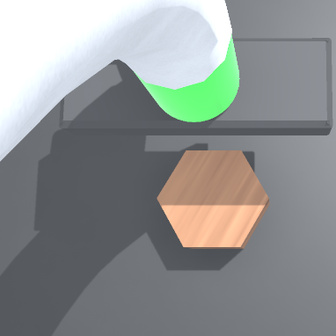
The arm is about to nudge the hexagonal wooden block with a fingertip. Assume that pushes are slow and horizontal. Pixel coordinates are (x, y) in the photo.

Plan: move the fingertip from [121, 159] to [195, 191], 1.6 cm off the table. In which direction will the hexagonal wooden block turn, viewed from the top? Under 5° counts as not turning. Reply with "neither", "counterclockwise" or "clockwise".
neither
